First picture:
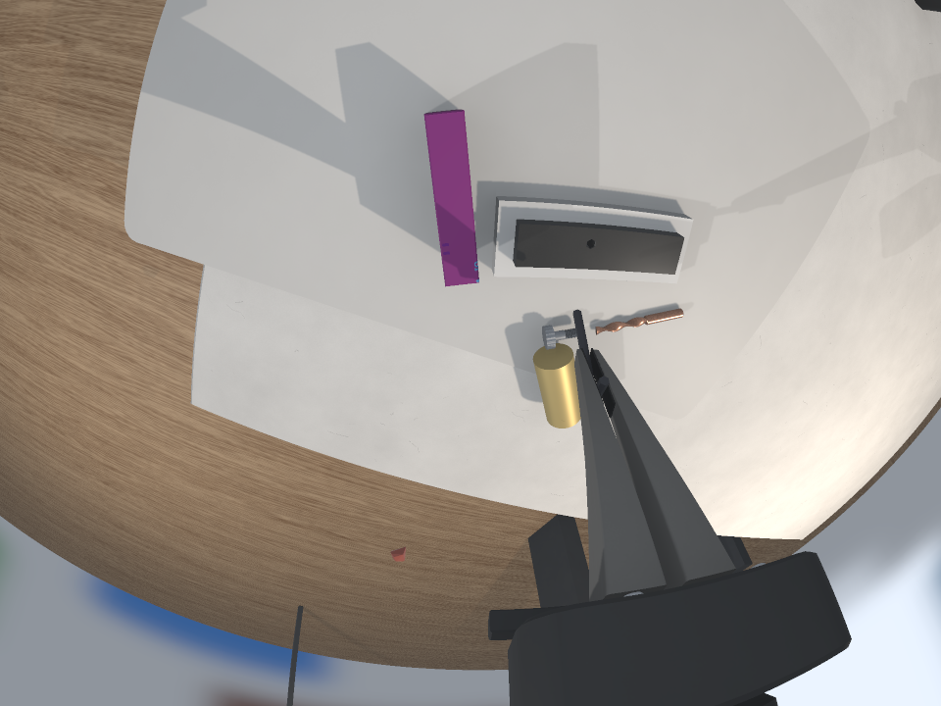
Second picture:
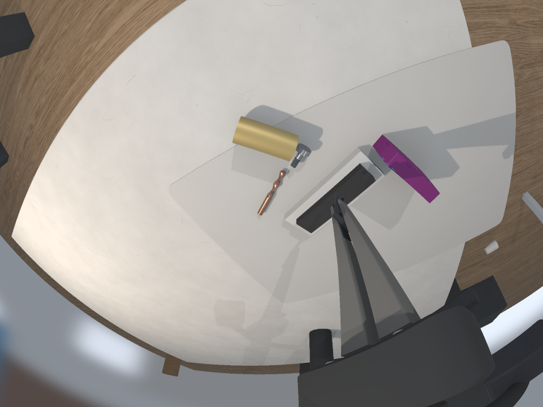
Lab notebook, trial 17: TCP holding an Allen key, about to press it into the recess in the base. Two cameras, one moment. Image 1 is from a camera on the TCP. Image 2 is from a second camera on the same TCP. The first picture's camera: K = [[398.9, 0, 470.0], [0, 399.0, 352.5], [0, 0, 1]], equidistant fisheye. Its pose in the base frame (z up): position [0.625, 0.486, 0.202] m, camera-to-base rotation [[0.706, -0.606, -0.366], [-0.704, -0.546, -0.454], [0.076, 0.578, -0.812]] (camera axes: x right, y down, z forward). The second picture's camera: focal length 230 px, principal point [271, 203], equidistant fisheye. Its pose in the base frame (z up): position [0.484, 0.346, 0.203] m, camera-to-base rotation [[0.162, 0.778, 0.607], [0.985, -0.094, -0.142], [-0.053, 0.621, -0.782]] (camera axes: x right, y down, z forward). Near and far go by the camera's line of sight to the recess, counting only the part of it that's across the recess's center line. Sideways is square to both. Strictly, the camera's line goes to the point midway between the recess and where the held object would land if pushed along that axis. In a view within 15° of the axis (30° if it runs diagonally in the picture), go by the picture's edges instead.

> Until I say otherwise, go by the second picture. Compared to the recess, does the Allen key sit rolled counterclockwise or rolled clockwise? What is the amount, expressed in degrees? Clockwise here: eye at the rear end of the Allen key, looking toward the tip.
Can't tell exactly from this view: somewhere between 6 degrees clockwise and 25 degrees counterclockwise. A closer look or another angle would help.

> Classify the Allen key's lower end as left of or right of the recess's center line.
Left

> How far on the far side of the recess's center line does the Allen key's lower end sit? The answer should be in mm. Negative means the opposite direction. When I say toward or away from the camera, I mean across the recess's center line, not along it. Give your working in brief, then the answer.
The second picture: tip at [338, 193], recess at [342, 199]
The first picture: tip at [576, 311], recess at [591, 244]
Let g be the gap along the axis, d the offset away from the second picture's camera, and s the offset to the right in the second picture
s ≈ -2.5 mm
In the second picture it looks -6.4 mm out along the axis: 0.64 g + 0.77 d + 0.01 s = -6.4
In the first picture it looks -27.6 mm across the axis (right is positive): 0.98 d - 0.19 s = -27.6
Solving: g = 24.5 mm, d = -28.6 mm
Answer: -28.6

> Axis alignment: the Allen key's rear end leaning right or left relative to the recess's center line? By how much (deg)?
Left, 7 degrees

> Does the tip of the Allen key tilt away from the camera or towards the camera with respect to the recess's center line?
Away

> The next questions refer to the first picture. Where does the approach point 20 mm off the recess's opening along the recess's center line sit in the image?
[605, 258]

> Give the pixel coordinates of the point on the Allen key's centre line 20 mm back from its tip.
[583, 346]

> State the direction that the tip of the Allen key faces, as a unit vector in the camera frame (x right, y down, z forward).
[0.01, -0.83, 0.56]

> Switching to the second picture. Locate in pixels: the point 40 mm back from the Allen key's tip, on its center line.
[336, 211]

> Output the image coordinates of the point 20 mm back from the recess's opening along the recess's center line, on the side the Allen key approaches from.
[346, 212]

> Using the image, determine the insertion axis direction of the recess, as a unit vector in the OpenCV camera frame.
[0.05, -0.62, 0.78]

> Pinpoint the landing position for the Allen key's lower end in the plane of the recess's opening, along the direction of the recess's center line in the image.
[333, 178]

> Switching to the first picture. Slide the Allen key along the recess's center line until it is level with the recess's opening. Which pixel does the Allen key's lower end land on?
[563, 289]
